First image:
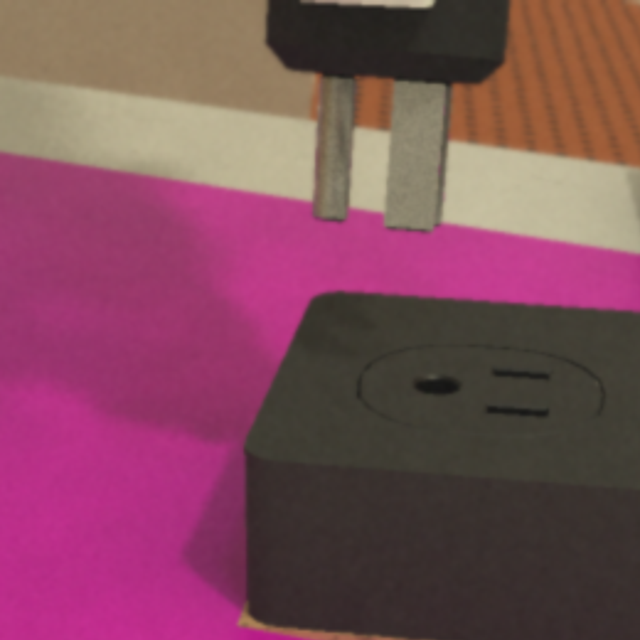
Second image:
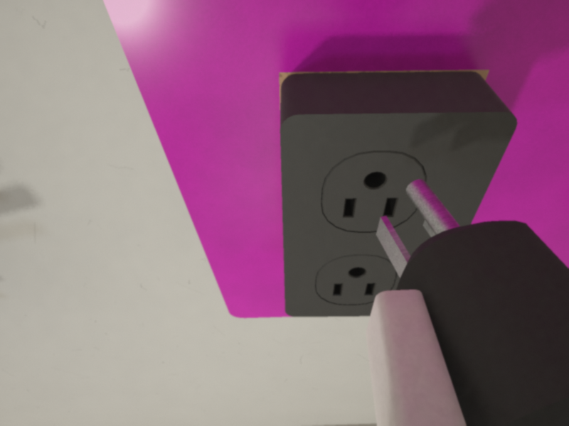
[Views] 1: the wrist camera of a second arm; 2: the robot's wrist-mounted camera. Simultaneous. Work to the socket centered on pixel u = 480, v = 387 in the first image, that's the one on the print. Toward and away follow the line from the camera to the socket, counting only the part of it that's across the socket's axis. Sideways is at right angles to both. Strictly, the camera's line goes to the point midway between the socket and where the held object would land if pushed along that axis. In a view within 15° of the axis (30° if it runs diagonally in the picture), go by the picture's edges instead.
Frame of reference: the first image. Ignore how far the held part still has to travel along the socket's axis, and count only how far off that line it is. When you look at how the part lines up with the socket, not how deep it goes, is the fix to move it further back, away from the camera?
No

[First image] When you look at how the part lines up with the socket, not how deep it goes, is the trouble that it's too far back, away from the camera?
Yes

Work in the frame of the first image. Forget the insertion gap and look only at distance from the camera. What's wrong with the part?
Too far from the camera.

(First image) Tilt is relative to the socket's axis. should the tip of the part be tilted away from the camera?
yes

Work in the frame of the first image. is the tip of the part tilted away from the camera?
no

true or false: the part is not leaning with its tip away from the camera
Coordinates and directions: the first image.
true

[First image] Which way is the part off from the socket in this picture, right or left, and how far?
Left, 15 mm

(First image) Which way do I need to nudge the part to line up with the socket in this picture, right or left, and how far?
Right, 15 mm

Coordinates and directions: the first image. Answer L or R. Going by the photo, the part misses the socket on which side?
L

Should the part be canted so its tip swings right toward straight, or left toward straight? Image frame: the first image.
Right
